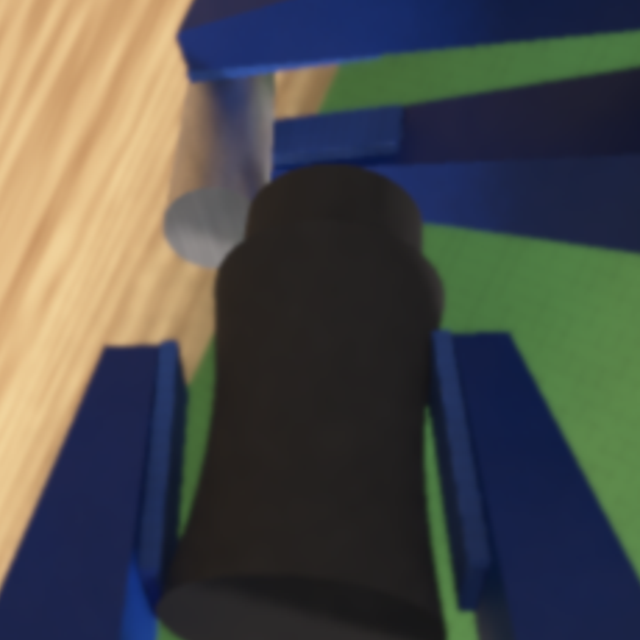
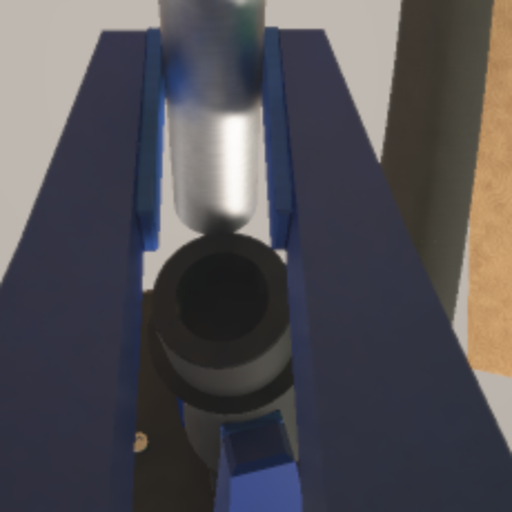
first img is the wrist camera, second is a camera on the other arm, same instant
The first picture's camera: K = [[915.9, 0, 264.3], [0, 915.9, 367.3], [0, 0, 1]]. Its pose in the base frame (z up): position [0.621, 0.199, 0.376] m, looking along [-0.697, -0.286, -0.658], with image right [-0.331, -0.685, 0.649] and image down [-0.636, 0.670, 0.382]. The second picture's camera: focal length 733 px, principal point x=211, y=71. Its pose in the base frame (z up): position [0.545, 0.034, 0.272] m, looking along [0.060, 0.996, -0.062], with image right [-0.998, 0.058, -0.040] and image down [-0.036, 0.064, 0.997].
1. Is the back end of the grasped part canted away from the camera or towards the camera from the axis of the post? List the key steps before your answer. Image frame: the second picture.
Leading end at x=221, y=295
50 mm back along its center line: x=248, y=404
If it were straight, that would be at x=223, y=430
The difference has a component of 24.8 px away from the camera
At about 5.08 px/mm, that's 24.8 / 5.08 = 4.9 mm
Its back end leans asin(4.9 / 50) = 6° that way, so its leading end points towards the camera
Final answer: Away

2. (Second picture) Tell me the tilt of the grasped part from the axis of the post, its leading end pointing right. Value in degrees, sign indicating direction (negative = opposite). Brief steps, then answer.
Leading end at x=221, y=295
50 mm back along its center line: x=248, y=404
If it were straight, that would be at x=223, y=430
The difference has a component of 26.5 px right
At about 4.98 px/mm, that's 26.5 / 4.98 = 5.3 mm
Its back end leans asin(5.3 / 50) = 6° that way, so its leading end points left
Final answer: -6

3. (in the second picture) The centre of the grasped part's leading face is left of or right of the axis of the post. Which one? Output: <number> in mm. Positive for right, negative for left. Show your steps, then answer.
Leading end at x=221, y=295, post at x=215, y=201
Gap along the axis ≈ 2.9 mm
Pushed straight on, it lands at x=221, y=285
Its miss has a component of 5.3 px right
Scale that way ≈ 6.32 px/mm
Offset = 5.3 / 6.32 = 0.8 mm
Final answer: 0.8

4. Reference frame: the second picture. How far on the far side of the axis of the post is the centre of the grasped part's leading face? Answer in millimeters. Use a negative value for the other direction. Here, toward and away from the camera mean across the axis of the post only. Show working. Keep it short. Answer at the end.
The second picture: leading end at x=221, y=295, post at x=215, y=201
The first picture: leading end at x=334, y=227, post at x=214, y=230
Let g be the gap along the axis, d the offset away from the second picture's camera, and s the offset to the right in the second picture
s ≈ 0.8 mm
In the second picture it looks 14.2 mm out along the axis: 0.61 g - 0.79 d = 14.2
In the first picture it looks -2.2 mm out along the axis: 0.64 g + 0.29 d + 0.71 s = -2.2
Solving: g = 2.8 mm, d = -15.8 mm
Final answer: -15.8
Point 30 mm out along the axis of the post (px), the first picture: x=194, y=407
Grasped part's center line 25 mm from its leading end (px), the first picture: x=320, y=394
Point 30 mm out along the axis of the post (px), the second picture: x=217, y=297
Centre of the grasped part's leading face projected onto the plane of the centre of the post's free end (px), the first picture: x=333, y=213

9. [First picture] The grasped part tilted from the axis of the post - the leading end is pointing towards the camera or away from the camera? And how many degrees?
7 degrees towards
